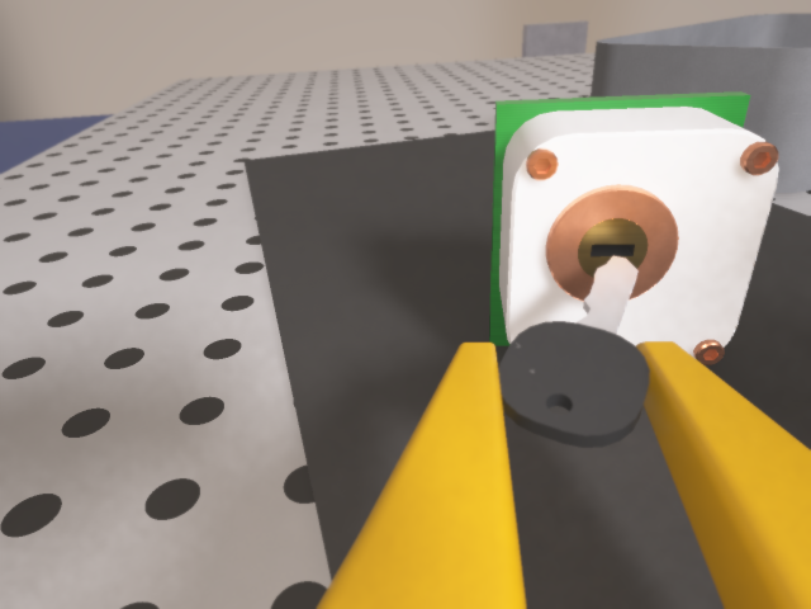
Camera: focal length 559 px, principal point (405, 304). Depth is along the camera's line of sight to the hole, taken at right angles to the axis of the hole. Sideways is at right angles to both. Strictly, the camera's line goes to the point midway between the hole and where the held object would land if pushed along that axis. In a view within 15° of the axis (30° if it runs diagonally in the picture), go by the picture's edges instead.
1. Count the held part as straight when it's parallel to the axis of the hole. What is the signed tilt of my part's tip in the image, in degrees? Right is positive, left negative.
29°

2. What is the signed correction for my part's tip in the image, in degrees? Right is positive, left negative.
-29°
